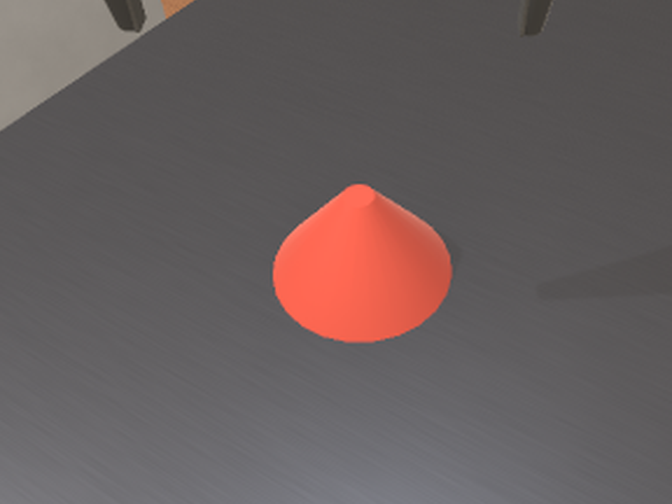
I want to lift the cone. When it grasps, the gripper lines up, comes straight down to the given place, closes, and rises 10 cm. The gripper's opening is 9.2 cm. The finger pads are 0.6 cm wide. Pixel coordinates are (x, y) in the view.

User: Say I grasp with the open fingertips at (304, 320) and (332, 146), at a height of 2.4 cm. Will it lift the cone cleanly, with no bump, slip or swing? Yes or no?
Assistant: No
